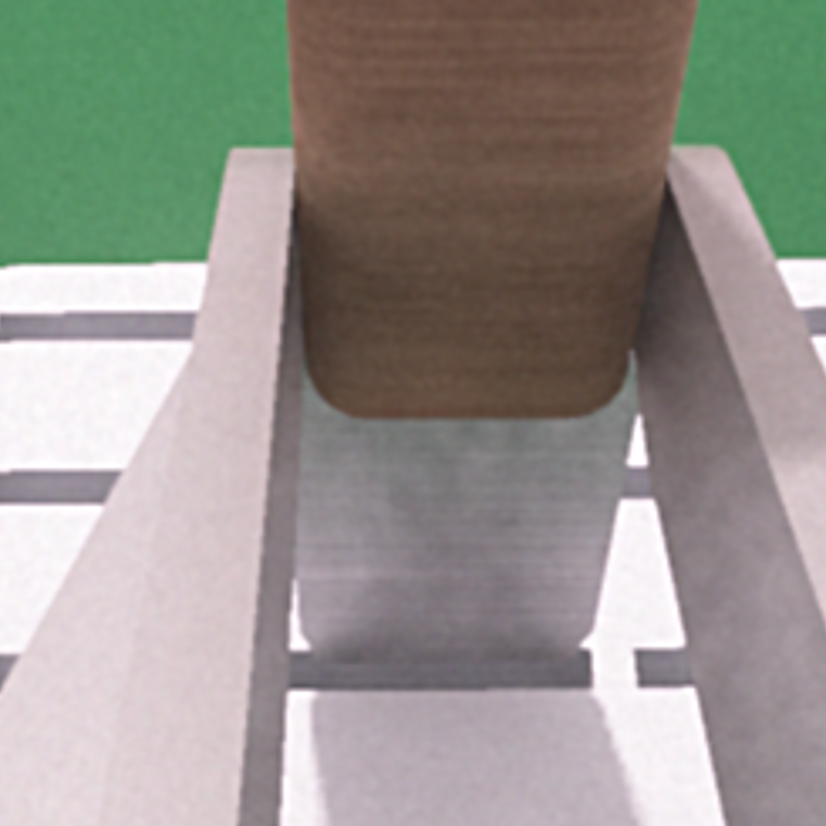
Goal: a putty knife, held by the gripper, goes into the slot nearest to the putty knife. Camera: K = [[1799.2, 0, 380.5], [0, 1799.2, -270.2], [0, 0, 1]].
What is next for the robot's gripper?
It's lined up and straight, so push it straight in.
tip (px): (444, 658)
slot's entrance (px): (440, 669)
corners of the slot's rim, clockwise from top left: (287, 649), (592, 647), (595, 689), (285, 692)
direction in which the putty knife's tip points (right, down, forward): [0.00, 0.74, 0.67]
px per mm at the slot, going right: 10.9
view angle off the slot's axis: 21°
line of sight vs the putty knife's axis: 21°
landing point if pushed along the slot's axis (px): (443, 664)
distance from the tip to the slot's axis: 0.5 mm
